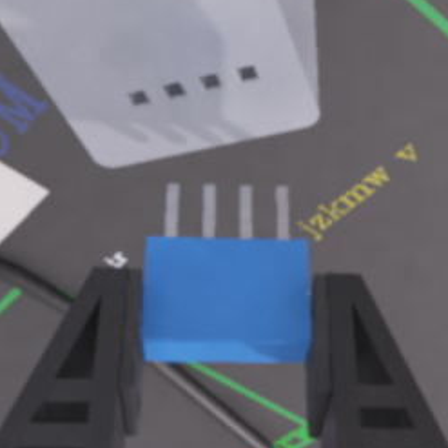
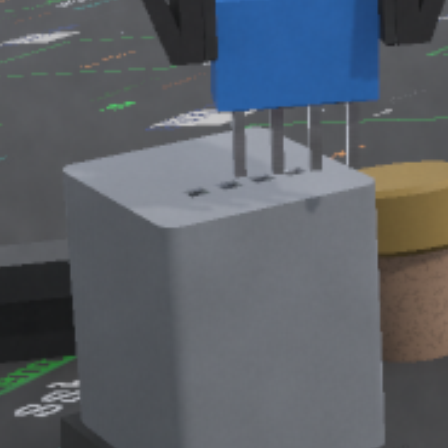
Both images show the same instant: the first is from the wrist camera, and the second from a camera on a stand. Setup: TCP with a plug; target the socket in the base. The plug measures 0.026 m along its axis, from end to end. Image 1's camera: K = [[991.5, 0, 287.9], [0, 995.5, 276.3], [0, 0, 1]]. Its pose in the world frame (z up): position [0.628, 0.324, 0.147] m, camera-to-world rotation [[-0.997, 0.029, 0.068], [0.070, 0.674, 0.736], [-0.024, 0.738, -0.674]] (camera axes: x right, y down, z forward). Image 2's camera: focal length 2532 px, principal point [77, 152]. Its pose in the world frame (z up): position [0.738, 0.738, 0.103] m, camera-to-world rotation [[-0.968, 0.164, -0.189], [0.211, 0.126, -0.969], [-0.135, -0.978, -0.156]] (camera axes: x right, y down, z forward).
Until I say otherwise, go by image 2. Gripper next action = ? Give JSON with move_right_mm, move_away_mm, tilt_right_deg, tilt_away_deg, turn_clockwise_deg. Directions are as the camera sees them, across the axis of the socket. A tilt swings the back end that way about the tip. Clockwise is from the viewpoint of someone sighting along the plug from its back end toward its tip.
{"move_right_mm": -7.1, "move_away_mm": 13.1, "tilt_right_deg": -1, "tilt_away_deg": 4, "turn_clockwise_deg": -20}
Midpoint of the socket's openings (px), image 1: [191, 87]
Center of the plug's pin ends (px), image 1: [227, 188]
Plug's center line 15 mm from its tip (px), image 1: [226, 281]
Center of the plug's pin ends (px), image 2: [296, 170]
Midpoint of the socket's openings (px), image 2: [245, 181]
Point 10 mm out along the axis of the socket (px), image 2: [241, 112]
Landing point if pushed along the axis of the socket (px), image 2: [298, 209]
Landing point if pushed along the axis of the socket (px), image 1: [228, 158]
